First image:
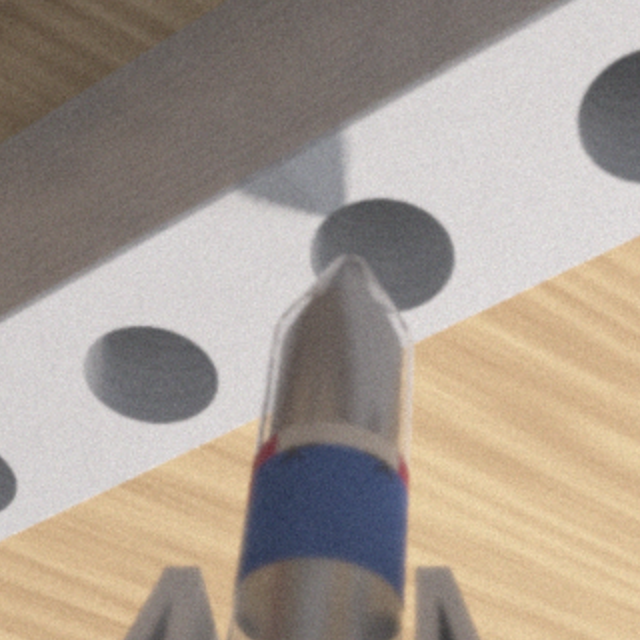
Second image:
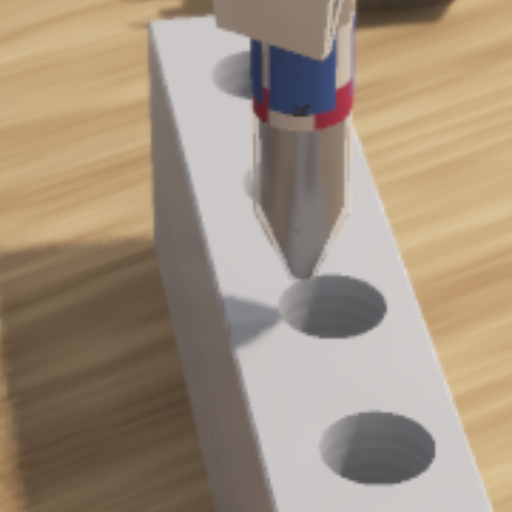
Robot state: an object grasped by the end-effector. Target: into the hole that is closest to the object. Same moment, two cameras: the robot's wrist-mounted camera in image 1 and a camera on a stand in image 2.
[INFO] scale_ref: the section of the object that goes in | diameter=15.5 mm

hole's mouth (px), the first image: (382, 258)
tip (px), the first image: (350, 266)
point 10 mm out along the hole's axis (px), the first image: (379, 311)
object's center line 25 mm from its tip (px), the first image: (336, 419)
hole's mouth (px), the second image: (332, 306)
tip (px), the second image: (301, 277)
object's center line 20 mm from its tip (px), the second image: (302, 174)
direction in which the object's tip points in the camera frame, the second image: [0.02, 0.79, 0.61]
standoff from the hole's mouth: 0.7 cm
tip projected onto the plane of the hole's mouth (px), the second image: (301, 311)
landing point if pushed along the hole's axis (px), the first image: (353, 231)

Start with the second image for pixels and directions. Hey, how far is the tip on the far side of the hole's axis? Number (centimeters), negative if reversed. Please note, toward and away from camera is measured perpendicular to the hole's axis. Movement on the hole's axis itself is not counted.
-0.2

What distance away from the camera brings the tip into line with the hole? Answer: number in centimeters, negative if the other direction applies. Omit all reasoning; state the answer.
+0.2

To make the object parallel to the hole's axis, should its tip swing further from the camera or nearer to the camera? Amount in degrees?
1° nearer

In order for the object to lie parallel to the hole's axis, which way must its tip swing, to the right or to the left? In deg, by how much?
0°

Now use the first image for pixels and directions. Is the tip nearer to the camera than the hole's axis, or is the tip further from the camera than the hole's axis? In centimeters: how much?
0.4 cm nearer
